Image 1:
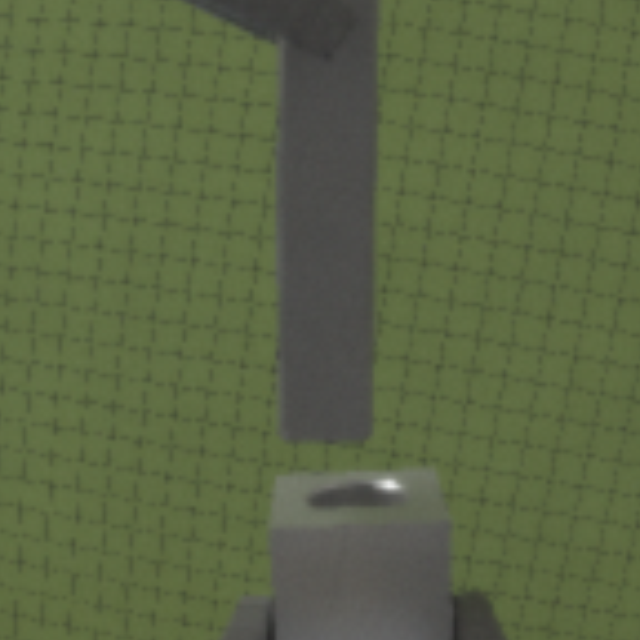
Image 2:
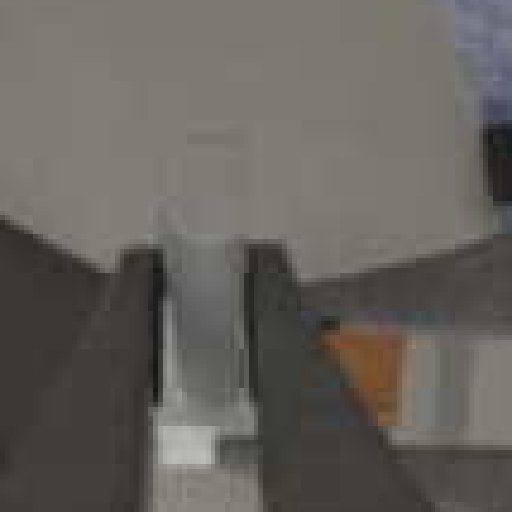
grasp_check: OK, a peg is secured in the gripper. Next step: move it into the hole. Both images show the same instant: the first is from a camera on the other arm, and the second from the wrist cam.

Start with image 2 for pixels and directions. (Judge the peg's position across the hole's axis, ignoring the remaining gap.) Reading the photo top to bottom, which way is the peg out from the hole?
Toward the bottom
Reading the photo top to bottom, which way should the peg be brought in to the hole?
Toward the top
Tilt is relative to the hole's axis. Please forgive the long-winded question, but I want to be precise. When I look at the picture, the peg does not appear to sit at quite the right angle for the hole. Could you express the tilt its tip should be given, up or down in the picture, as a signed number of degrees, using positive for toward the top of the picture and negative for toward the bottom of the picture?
+2°
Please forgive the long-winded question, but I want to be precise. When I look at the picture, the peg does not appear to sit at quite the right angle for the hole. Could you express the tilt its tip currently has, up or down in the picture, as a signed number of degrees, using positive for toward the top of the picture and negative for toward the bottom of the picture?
-2°
